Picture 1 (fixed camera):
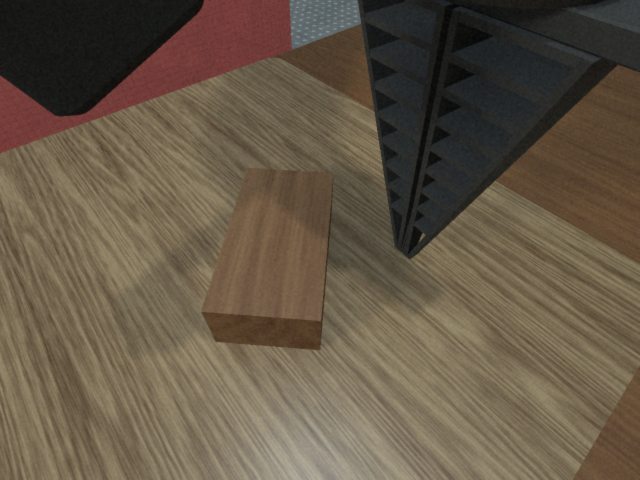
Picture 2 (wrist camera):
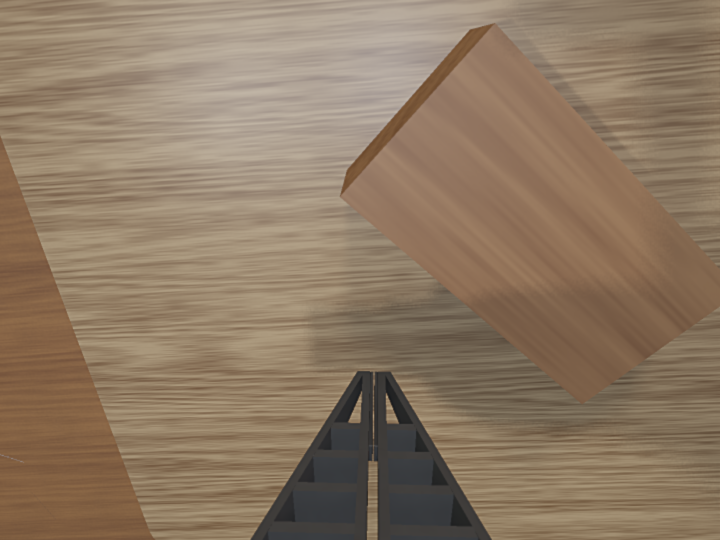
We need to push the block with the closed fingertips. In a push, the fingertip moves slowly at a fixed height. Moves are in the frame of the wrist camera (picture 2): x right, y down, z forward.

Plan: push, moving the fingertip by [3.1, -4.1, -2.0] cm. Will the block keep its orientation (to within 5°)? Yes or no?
No

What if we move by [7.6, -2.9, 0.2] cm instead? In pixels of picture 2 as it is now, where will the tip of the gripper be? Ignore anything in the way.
[641, 274]
